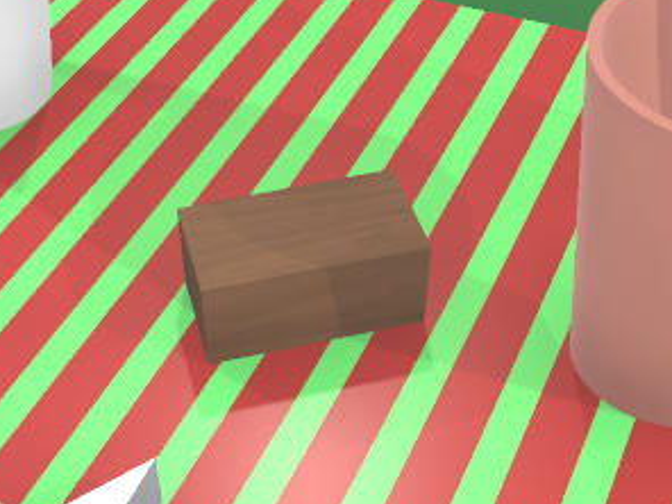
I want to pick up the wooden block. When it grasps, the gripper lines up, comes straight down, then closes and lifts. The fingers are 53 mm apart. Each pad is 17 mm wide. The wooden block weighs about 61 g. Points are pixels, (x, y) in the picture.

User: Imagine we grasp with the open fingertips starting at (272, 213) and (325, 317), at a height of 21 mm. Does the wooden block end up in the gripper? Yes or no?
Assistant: Yes
